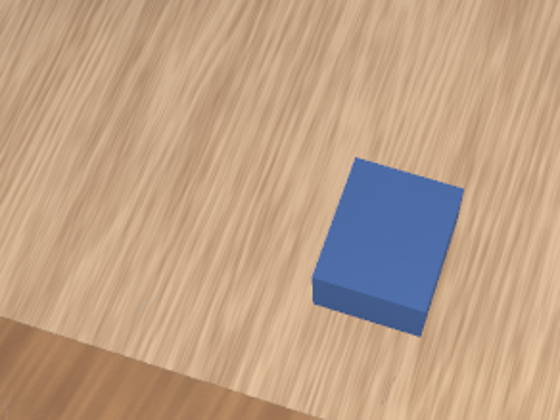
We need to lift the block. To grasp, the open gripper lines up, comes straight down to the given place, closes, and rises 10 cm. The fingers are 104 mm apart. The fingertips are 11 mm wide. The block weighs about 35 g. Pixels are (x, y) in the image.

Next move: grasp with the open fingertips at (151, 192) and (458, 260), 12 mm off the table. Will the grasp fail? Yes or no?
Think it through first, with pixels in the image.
Way in: clear.
The fingers overlap it by 12 mm from their tips.
Width at the pads: 36 mm
Once gripped, the pads press on it head-on.
Weight: about 35 g
Center of mass: (387, 247), 1 mm horizontally from the middle of where it's gripped
The pads can hold that.
Answer: No
